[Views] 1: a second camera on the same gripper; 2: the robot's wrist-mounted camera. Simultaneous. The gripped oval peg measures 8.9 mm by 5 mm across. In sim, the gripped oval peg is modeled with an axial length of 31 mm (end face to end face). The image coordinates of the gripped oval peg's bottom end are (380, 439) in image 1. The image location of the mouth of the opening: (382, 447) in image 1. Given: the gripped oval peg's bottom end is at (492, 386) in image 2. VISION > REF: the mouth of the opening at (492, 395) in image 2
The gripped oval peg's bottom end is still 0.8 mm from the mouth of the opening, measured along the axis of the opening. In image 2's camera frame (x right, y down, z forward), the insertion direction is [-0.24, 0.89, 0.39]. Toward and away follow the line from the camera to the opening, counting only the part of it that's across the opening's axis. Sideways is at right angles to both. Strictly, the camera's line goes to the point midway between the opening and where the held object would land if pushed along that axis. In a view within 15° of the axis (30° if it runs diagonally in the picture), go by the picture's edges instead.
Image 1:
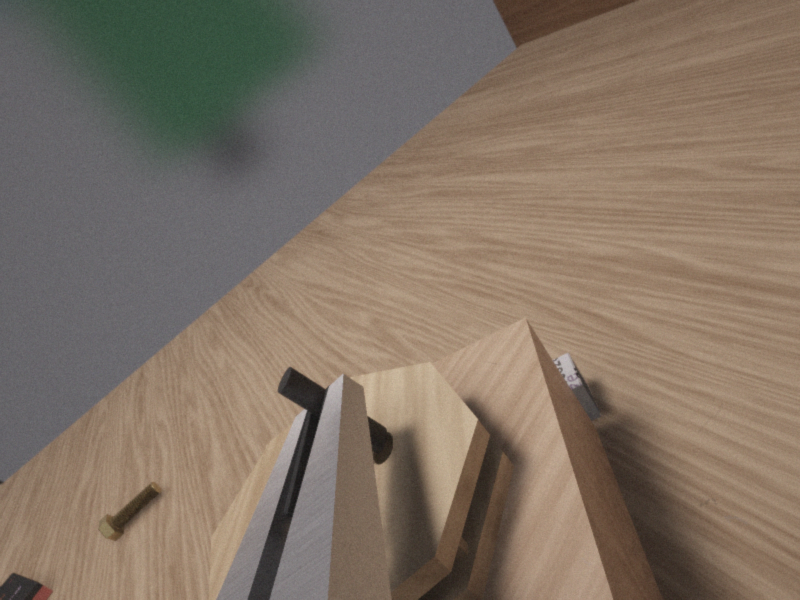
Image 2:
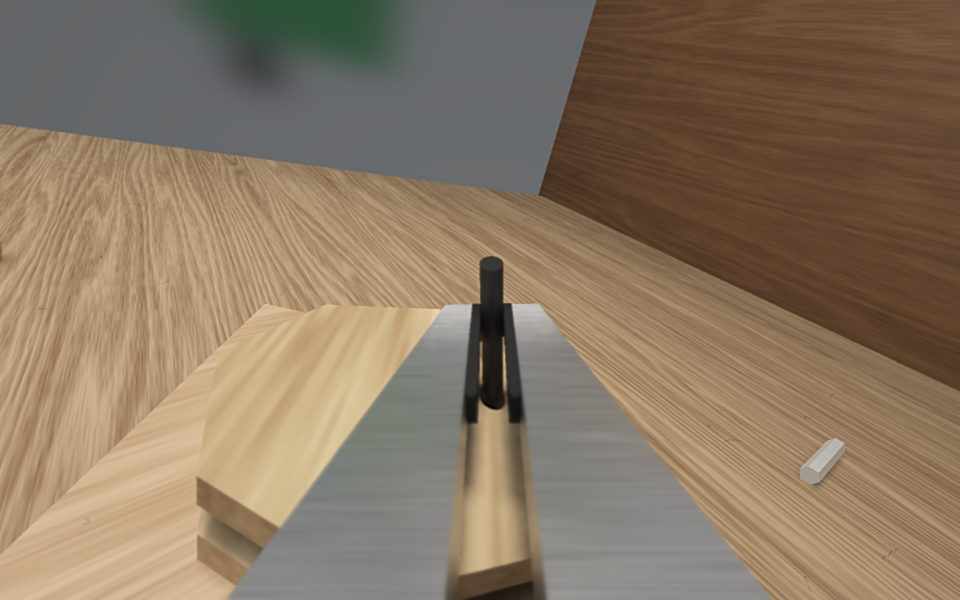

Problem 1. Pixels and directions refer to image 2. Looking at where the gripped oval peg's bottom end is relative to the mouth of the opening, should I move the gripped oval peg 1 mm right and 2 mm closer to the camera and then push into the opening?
Not yet. Tilt the gripped oval peg's top 15° right and 4° farther from the camera, pivoting on its bottom. Then make that move, and guide it straight in.

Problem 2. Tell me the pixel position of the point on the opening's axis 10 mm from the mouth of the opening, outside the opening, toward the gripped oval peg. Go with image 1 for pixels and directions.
(360, 424)

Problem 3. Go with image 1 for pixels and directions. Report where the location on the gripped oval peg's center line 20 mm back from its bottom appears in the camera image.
(320, 402)

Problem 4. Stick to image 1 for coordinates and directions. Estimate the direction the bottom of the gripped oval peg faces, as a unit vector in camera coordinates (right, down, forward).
[0.75, 0.57, 0.34]

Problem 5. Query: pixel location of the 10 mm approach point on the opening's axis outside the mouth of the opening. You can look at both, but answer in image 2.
(503, 359)

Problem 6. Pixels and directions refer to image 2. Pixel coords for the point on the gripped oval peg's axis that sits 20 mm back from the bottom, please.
(491, 310)

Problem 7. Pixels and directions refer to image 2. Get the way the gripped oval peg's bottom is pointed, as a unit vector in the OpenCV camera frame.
[0.02, 0.91, 0.42]

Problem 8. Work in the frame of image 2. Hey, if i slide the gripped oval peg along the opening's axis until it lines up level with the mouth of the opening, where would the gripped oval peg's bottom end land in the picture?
(492, 389)

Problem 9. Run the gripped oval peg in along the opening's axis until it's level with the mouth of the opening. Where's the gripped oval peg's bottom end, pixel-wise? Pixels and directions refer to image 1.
(382, 441)
